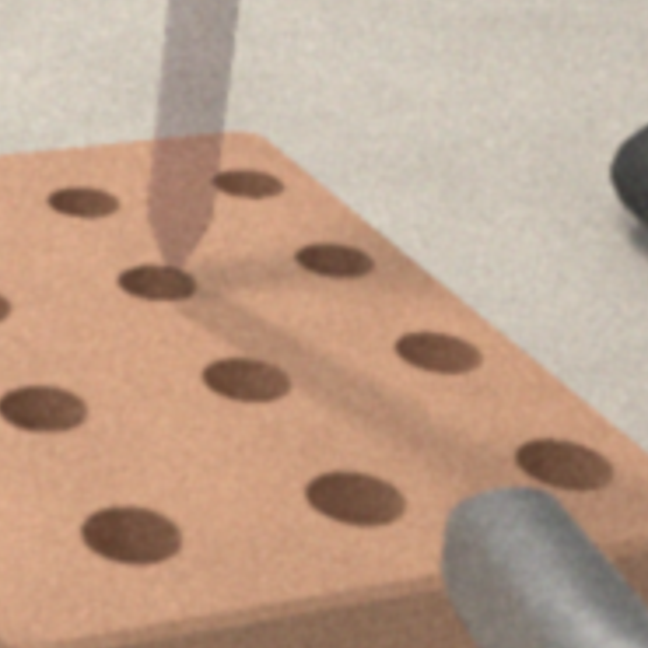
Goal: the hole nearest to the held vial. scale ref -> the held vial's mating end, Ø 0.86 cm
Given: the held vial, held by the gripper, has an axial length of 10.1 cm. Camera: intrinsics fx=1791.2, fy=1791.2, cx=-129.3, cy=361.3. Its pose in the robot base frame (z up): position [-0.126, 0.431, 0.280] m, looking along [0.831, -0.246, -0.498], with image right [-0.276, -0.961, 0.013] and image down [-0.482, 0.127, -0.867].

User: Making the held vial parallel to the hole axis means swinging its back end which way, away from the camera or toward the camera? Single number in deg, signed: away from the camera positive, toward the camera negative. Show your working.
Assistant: Tip at (173, 267)
30 mm back along its center line: (197, 51)
If it were straight, that would be at (197, 51)
The difference has a component of 0.4 px toward the camera
At about 2.76 px/mm, that's 0.4 / 2.76 = 0.1 mm
Its back end leans asin(0.1 / 30) = 0° that way
Answer: 0
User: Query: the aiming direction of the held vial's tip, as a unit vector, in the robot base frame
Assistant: [0.01, 0.00, -1.00]
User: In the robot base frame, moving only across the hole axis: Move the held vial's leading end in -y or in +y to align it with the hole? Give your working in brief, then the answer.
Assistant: Move right ≈ -1.9 mm, along [-0.45, -0.89, 0.00]
Move away from the camera ≈ 0.2 mm, along [0.89, -0.45, 0.00]
y: -1.9 × -0.89 + 0.2 × -0.45 = 1.6 mm
Answer: +y
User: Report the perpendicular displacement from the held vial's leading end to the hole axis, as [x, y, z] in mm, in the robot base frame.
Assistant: [1.0, 1.6, 0.0]
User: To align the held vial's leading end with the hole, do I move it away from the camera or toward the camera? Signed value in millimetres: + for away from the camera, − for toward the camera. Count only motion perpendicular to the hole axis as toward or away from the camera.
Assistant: 0.2
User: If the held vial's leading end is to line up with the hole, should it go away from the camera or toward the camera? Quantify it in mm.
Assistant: away, 0.2 mm
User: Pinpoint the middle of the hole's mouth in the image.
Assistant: (157, 283)
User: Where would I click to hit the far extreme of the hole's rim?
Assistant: (159, 265)
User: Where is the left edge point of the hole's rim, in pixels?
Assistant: (116, 279)
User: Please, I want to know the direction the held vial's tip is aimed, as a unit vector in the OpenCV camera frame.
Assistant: [-0.02, 0.86, 0.50]
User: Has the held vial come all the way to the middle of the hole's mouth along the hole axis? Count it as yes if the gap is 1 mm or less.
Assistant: no
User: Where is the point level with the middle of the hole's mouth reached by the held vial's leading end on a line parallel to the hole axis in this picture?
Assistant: (171, 285)
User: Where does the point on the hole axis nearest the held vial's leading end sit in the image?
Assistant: (159, 265)
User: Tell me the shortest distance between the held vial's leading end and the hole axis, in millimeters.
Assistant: 1.9 mm
